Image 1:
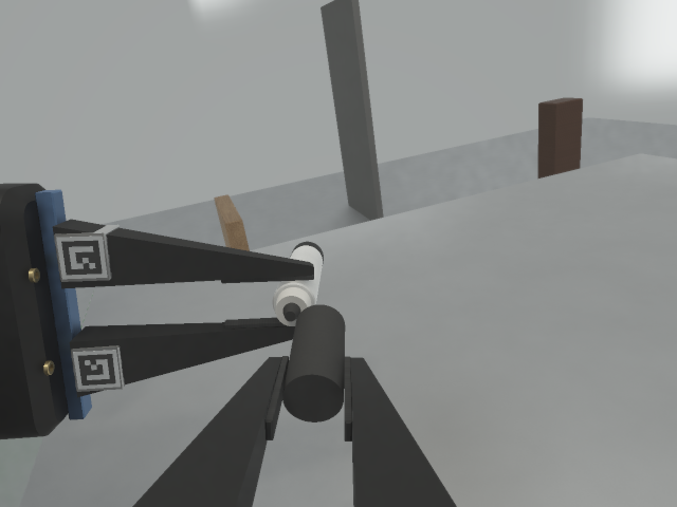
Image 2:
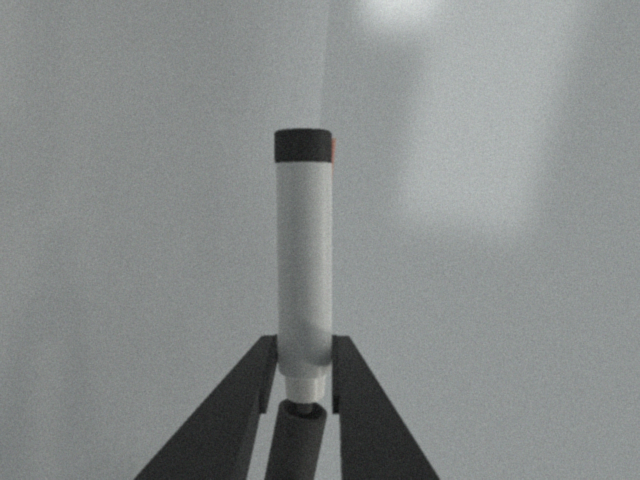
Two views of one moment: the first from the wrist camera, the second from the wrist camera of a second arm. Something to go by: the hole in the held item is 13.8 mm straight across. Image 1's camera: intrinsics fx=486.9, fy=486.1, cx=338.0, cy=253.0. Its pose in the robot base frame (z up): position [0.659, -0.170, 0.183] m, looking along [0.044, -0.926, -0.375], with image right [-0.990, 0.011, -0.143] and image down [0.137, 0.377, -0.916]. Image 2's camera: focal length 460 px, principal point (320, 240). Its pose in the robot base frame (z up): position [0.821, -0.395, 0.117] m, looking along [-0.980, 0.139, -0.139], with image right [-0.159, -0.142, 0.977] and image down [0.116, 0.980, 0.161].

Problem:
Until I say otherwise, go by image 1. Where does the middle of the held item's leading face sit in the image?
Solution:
(320, 325)
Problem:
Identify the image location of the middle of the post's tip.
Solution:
(290, 316)
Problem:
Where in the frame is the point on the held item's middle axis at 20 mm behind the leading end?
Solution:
(316, 361)
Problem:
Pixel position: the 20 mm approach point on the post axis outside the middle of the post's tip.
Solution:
(283, 339)
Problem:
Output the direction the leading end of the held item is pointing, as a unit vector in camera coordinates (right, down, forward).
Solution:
[0.02, -0.42, 0.91]
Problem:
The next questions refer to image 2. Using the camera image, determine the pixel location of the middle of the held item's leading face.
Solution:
(303, 409)
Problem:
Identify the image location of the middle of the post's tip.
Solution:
(305, 410)
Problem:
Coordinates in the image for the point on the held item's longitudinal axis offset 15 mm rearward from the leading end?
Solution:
(294, 450)
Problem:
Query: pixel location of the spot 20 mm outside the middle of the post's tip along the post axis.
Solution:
(305, 469)
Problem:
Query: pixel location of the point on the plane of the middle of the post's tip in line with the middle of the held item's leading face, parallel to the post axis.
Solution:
(303, 394)
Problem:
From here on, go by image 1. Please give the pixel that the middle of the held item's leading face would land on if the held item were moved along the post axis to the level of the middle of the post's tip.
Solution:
(321, 319)
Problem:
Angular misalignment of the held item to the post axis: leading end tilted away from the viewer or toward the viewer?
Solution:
toward
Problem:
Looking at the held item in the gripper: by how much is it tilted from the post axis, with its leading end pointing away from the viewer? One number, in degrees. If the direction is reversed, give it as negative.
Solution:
-11
